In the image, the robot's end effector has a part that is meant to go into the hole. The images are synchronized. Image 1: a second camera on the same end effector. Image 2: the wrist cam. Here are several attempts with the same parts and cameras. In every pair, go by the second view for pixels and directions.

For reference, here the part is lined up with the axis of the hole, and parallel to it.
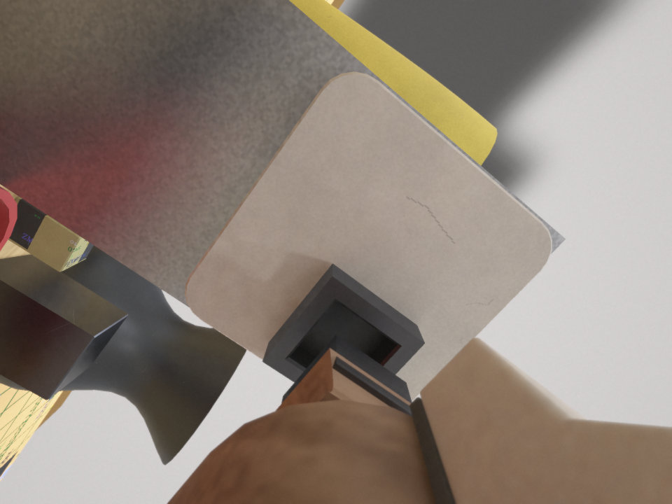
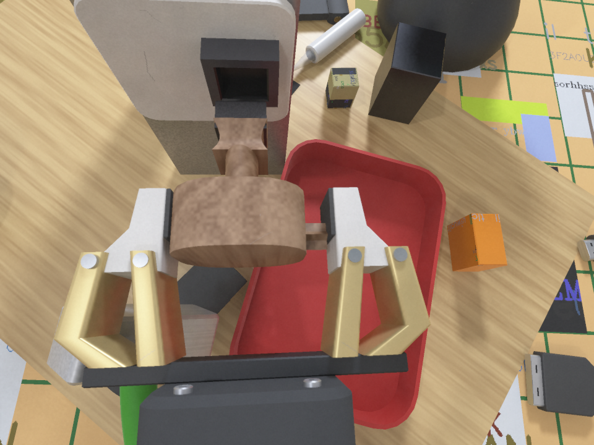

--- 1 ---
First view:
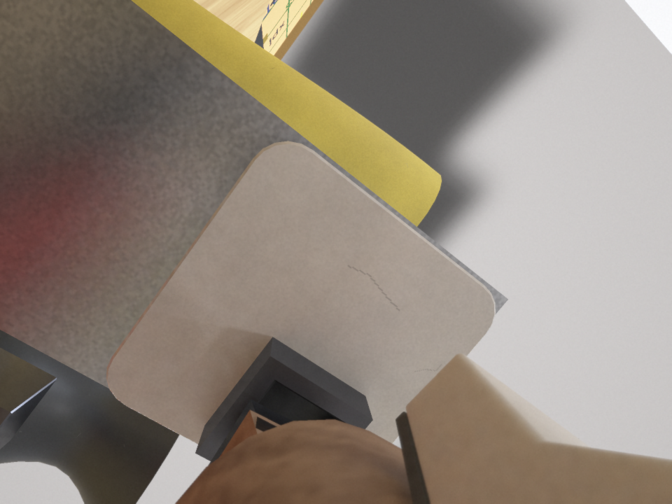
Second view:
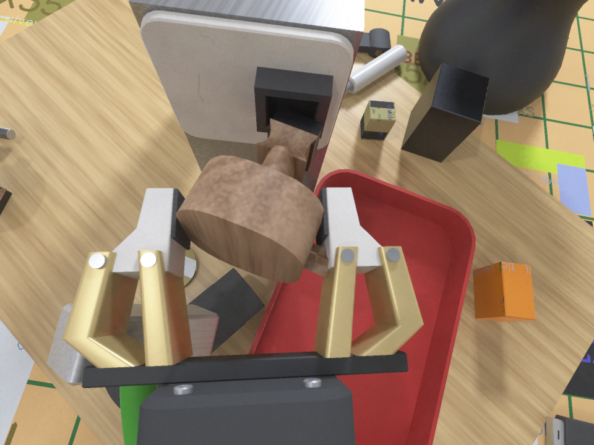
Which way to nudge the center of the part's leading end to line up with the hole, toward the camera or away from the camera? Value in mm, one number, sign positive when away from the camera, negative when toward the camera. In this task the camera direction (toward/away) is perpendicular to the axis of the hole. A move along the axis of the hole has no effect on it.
-4

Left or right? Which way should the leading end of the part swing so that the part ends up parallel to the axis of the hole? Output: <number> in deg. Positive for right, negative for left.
-16.7

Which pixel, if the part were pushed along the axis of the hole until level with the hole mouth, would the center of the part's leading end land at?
[299, 121]

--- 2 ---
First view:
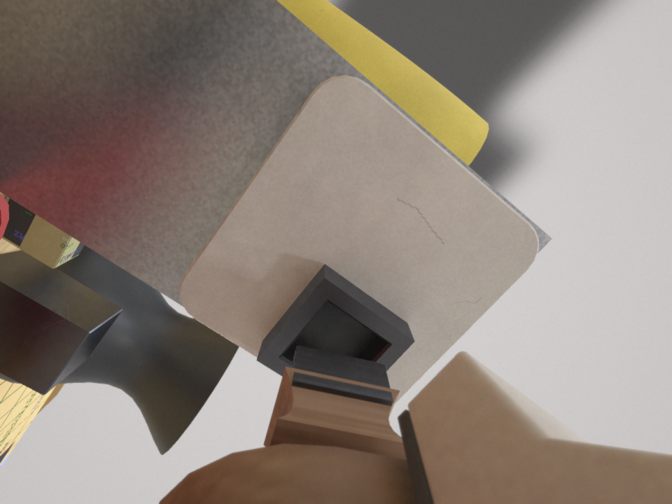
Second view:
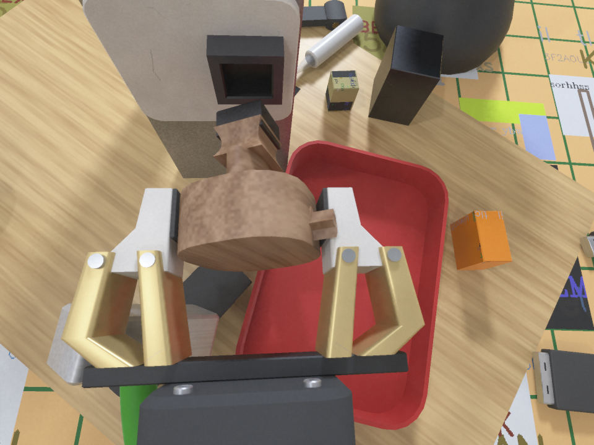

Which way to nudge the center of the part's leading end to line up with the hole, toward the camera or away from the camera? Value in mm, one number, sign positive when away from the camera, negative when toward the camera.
-2

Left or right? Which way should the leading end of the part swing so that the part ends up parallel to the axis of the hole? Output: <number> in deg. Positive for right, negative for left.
0.8

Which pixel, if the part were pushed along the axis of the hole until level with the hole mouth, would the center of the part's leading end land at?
[248, 85]

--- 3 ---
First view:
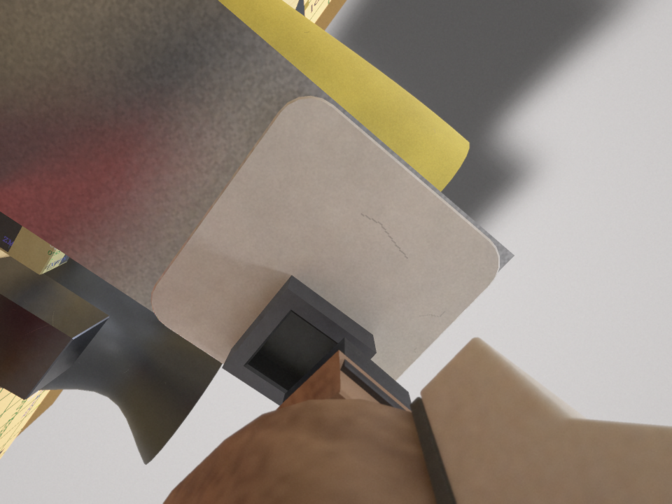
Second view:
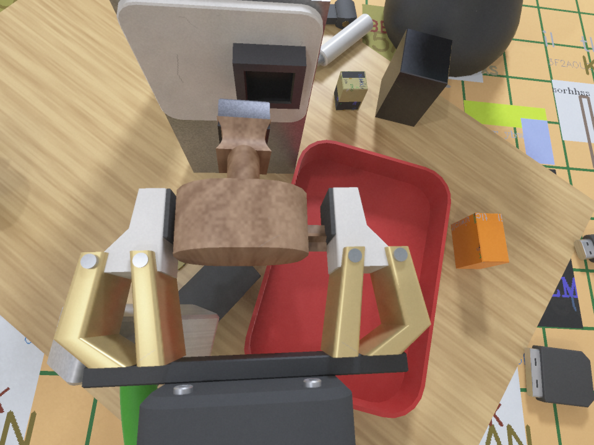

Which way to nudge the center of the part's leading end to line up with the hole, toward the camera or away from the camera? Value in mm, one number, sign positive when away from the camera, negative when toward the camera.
7

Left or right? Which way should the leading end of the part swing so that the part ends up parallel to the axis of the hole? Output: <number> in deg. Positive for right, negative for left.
0.1

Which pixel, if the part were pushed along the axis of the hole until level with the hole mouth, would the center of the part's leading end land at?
[244, 76]

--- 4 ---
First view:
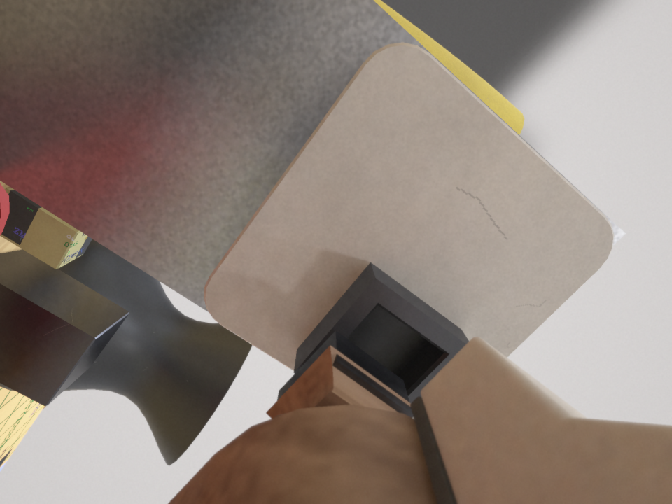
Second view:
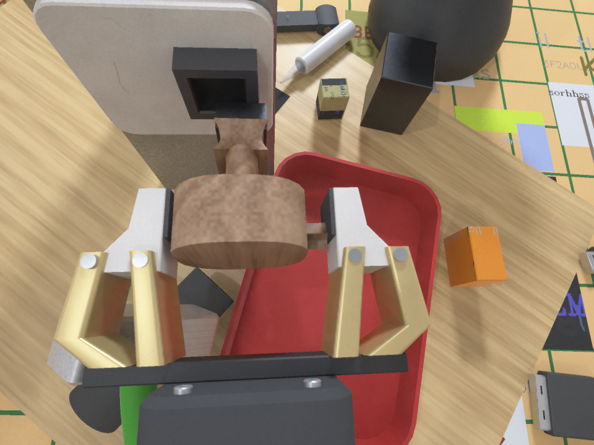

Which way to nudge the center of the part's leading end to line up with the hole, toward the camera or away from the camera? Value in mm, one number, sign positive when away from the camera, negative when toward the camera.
-5

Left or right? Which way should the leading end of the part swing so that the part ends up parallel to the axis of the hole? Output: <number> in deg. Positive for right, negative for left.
0.0

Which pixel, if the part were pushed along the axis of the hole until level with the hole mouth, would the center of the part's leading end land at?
[242, 107]
